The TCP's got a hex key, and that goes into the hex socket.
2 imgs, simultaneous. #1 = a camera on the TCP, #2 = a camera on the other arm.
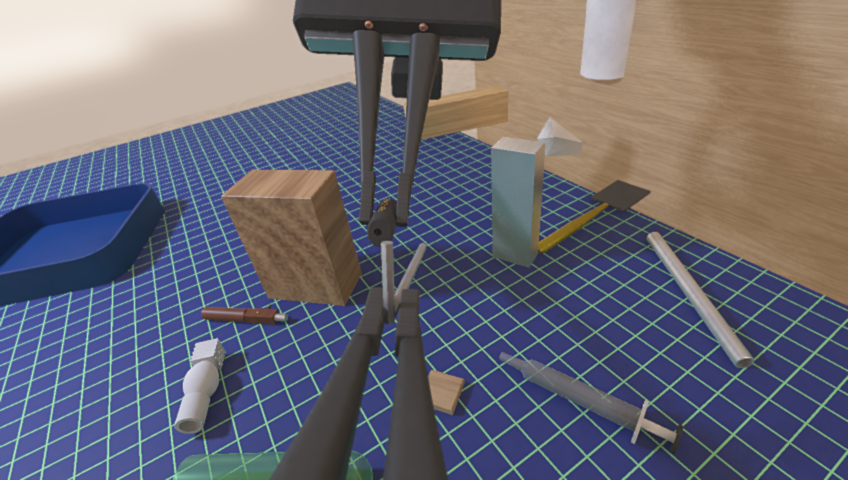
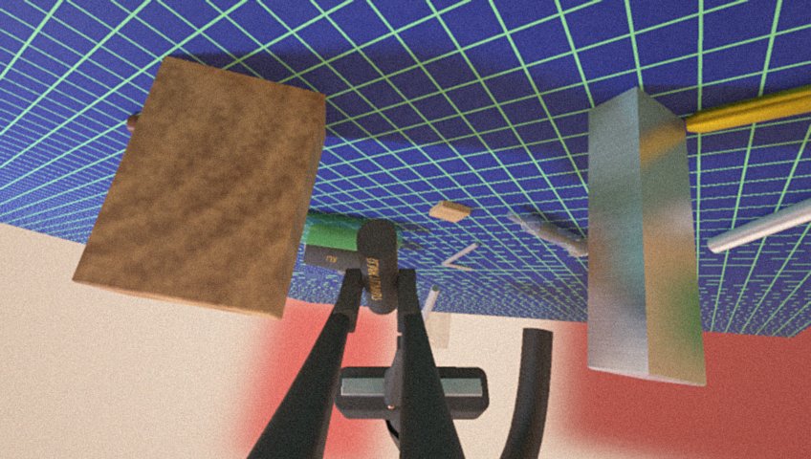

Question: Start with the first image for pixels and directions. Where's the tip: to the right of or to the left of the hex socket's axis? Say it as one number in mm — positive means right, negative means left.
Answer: +25.9
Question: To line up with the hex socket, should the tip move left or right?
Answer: Left
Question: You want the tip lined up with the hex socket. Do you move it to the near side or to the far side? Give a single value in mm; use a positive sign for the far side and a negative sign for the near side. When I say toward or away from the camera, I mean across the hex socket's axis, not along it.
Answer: -1.3
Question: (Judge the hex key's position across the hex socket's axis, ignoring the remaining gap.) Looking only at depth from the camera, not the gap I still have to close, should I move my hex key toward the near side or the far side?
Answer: Toward the near side.
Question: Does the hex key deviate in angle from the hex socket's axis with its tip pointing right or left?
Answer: Right
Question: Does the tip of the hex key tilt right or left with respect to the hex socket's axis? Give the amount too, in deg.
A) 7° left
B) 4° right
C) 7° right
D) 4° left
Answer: C
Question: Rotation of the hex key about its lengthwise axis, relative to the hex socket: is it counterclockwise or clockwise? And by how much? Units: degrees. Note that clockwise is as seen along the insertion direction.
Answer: Hard to tell from this view: probably between 8° clockwise and 20° counterclockwise. A closer look or another angle would help.
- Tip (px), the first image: (423, 246)
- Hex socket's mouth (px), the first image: (377, 232)
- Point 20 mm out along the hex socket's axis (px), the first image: (372, 244)
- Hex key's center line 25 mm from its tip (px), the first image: (415, 262)
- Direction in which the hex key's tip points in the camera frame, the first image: [0.16, -0.30, 0.94]
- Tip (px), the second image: (435, 288)
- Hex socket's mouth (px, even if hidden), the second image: (380, 298)
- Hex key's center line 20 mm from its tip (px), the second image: (428, 307)
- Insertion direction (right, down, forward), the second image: [-0.01, -0.59, -0.81]
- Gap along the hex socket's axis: 1.8 mm
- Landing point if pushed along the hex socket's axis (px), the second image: (435, 286)
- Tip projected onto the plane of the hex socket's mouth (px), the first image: (423, 245)
